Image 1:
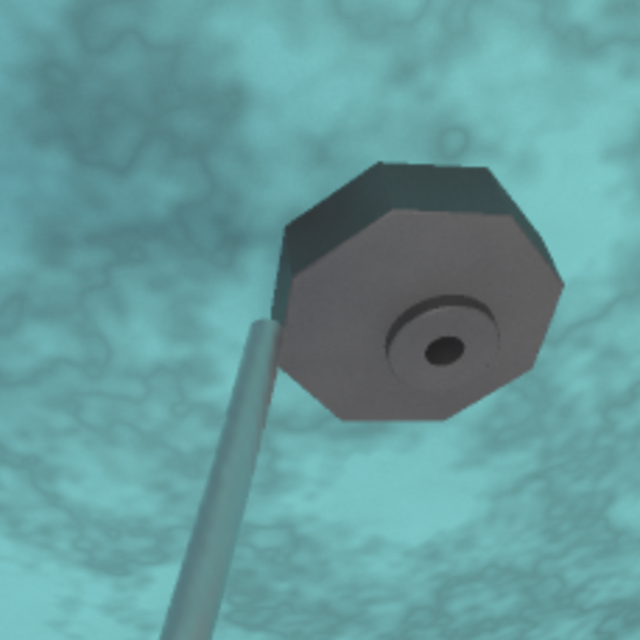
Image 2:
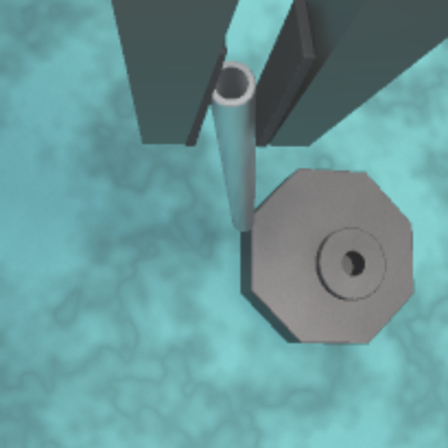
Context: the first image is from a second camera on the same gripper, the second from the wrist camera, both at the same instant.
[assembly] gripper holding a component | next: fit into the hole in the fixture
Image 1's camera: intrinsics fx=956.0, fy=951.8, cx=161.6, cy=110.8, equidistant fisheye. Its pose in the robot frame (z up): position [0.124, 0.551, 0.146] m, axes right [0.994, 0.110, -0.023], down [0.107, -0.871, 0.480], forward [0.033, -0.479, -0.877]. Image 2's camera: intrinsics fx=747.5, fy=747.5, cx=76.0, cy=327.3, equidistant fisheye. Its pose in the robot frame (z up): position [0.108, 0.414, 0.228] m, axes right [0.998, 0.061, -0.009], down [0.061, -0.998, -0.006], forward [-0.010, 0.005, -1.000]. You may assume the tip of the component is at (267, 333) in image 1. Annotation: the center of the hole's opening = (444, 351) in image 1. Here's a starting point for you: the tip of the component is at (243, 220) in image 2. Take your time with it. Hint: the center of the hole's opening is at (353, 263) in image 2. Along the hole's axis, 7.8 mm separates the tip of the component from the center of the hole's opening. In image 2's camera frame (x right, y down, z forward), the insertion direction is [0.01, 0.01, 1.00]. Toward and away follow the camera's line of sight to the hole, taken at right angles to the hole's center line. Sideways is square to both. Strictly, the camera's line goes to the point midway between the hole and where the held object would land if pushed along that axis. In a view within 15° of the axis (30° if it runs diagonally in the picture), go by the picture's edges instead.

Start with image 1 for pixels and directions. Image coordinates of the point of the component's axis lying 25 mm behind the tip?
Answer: (239, 440)
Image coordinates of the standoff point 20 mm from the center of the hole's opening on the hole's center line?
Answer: (468, 429)
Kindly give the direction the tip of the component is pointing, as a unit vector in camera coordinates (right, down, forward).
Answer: [0.24, -0.45, 0.86]
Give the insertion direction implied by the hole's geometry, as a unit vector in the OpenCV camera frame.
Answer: [0.02, -0.48, 0.88]
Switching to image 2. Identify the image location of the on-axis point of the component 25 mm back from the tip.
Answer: (242, 205)
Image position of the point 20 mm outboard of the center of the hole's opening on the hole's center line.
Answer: (379, 257)
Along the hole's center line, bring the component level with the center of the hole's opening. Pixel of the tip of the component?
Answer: (237, 224)
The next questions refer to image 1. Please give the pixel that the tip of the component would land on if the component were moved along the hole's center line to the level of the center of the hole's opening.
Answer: (264, 303)
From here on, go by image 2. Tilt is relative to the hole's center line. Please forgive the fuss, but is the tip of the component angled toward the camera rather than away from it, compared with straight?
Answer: No
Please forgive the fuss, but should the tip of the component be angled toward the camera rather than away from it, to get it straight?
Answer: Yes
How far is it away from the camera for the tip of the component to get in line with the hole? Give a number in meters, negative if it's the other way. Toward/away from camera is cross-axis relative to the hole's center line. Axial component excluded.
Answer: 0.0284
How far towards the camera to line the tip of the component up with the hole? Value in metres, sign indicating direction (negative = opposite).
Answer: -0.0284
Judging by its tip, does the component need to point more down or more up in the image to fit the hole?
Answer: up
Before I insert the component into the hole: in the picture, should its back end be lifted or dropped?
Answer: Dropped
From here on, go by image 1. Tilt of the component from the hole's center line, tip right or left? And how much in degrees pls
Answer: 12° right
